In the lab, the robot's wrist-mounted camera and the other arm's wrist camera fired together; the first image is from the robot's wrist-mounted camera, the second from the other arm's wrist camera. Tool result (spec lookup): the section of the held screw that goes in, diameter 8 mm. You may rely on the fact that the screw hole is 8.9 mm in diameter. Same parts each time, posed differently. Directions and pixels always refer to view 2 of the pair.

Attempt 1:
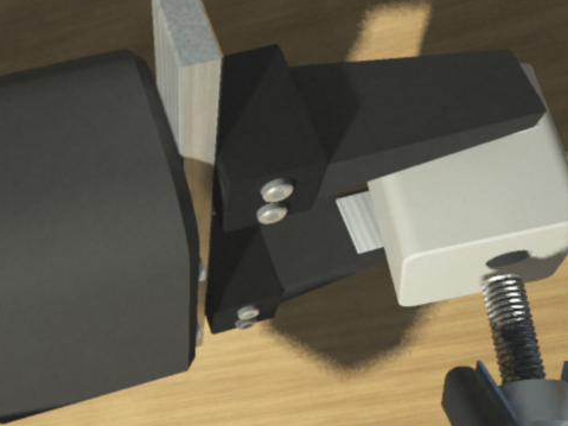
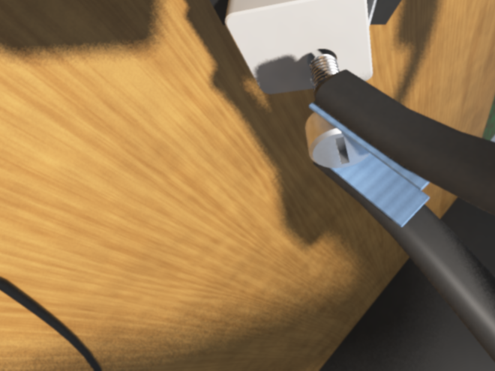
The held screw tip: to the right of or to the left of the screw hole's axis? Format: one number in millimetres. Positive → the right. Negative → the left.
0
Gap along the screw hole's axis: 5 mm

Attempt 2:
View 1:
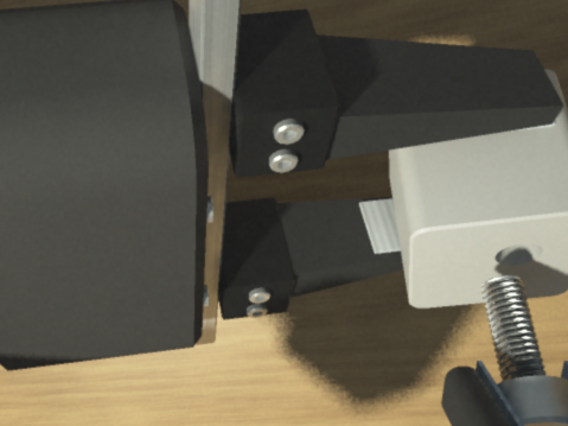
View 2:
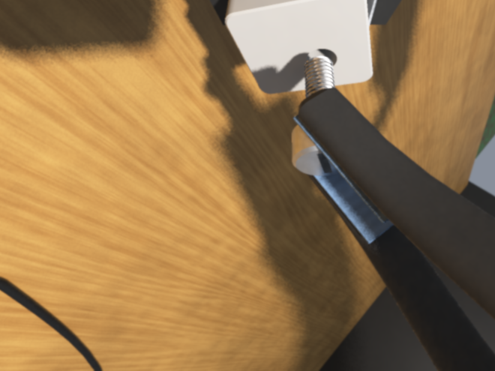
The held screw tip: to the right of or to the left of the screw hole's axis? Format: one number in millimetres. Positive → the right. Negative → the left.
-1
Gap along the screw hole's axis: 6 mm

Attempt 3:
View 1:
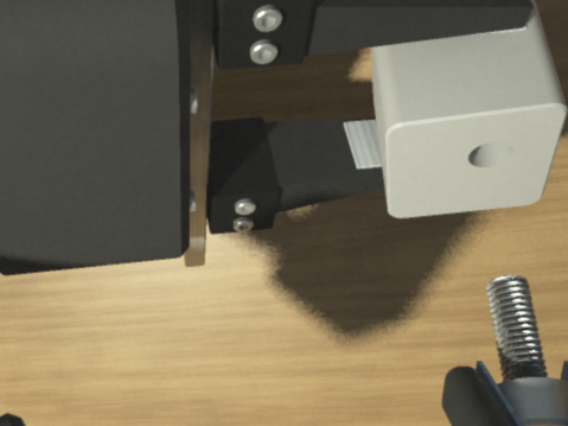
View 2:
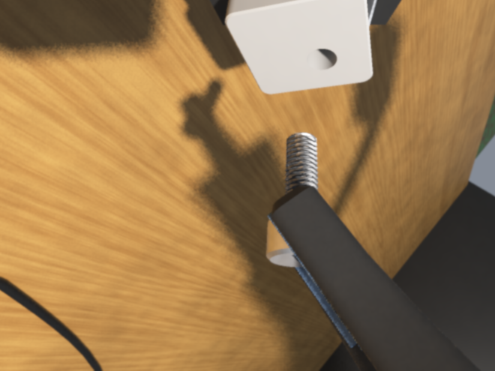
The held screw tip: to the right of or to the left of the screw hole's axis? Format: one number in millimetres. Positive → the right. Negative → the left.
-5
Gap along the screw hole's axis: 27 mm
